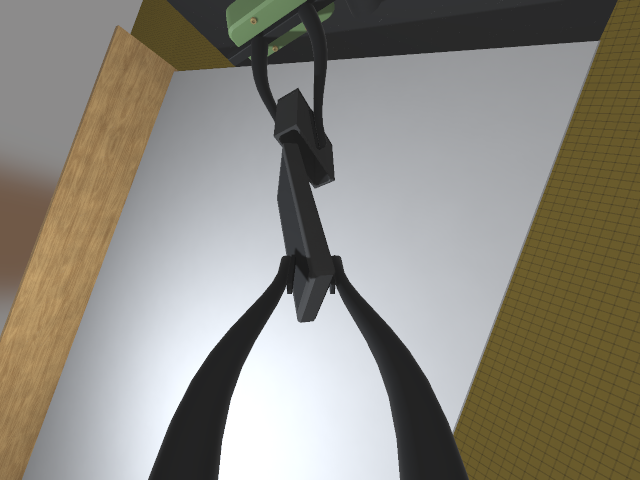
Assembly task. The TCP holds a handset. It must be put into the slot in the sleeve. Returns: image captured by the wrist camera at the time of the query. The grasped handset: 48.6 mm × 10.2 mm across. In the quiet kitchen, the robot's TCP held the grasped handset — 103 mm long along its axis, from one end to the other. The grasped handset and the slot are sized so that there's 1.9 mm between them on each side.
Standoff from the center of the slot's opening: 10.0 mm
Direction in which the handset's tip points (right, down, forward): [-0.20, -0.76, 0.62]
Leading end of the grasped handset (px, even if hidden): (286, 173)

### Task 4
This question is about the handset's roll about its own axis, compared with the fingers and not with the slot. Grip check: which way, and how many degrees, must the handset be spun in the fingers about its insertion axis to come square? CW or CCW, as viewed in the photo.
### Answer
CCW 11°

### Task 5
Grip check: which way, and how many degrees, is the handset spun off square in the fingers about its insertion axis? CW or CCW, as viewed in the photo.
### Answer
CW 11°
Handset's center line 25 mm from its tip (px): (291, 196)

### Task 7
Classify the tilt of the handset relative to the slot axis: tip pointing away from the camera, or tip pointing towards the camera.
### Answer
Away

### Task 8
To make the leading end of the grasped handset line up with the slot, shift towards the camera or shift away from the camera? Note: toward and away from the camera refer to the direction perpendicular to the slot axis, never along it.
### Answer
Towards

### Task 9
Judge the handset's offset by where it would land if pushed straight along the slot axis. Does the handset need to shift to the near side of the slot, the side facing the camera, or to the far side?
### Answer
near
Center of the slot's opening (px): (306, 160)

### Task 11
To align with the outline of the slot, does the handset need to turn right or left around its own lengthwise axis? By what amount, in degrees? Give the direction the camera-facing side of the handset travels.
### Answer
41° left

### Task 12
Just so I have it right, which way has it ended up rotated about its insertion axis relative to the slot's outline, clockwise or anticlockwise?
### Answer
Clockwise

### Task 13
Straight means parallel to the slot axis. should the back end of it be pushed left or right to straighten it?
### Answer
left

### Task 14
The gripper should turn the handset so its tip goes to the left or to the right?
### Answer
So the tip goes to the right.
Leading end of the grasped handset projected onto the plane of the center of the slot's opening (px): (287, 163)
